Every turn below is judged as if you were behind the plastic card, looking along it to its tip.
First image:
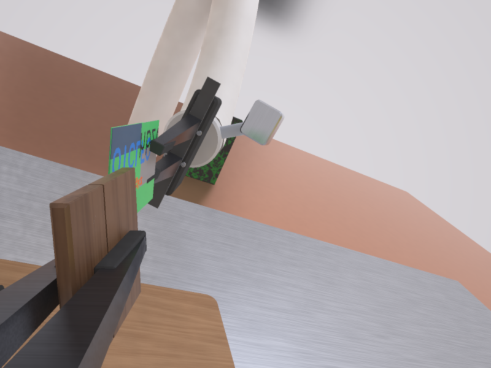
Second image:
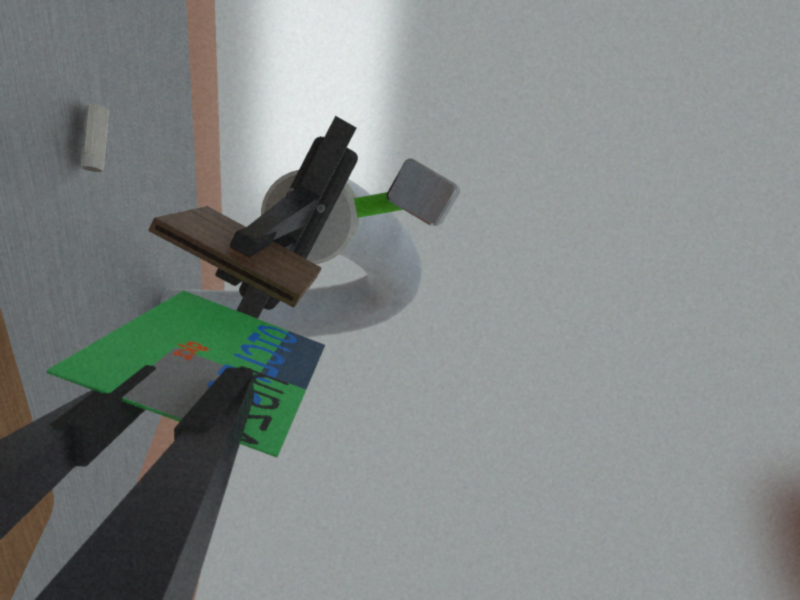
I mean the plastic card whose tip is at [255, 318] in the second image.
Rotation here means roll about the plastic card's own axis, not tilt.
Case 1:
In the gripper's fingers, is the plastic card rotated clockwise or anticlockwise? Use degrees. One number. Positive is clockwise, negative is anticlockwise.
20
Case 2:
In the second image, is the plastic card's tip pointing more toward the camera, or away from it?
away
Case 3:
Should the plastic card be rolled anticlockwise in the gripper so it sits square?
yes
